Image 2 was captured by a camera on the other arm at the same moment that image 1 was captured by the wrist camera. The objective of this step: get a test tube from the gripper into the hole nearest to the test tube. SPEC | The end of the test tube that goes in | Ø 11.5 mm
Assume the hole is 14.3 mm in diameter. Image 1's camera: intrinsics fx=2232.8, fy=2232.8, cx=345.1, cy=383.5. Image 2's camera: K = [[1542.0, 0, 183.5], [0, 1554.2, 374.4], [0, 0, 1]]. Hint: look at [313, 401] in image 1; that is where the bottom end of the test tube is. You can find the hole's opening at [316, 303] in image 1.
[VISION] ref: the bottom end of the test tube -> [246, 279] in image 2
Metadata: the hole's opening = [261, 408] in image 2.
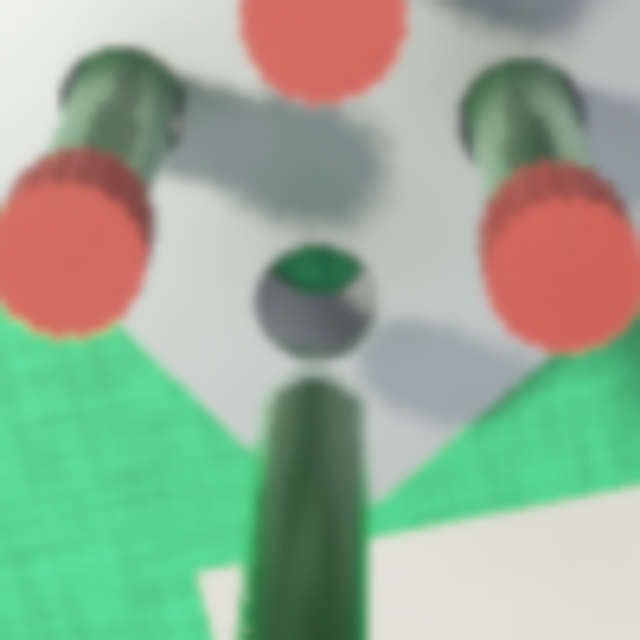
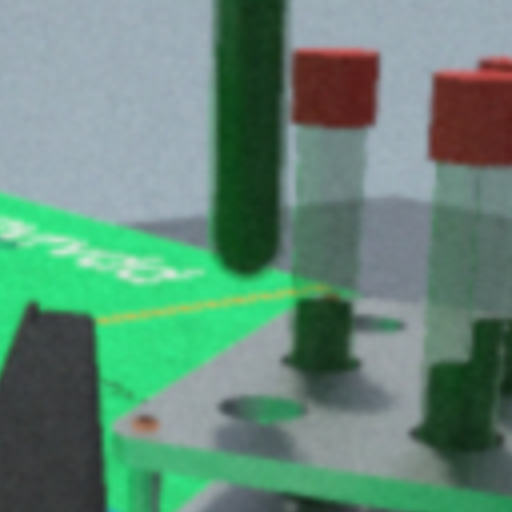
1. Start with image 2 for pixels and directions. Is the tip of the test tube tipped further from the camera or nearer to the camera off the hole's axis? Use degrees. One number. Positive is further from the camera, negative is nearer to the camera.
0
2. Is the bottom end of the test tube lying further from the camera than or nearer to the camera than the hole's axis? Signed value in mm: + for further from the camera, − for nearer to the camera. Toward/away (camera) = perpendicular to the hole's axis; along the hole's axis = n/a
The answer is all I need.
-2
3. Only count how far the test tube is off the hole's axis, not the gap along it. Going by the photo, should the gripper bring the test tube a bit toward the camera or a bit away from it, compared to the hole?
A bit away from the camera, 2 mm.
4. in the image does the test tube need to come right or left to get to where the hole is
right
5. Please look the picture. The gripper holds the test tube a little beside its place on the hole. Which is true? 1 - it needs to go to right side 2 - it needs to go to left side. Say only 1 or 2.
1
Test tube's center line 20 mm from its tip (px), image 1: [310, 482]
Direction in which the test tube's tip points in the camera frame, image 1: [0.00, -0.38, 0.92]
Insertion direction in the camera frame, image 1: [0.00, -0.37, 0.93]
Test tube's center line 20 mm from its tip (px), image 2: [248, 146]
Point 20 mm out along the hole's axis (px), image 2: [266, 282]
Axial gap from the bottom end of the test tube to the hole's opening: 21 mm
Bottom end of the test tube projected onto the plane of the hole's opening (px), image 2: [241, 410]
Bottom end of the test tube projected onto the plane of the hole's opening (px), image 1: [316, 333]
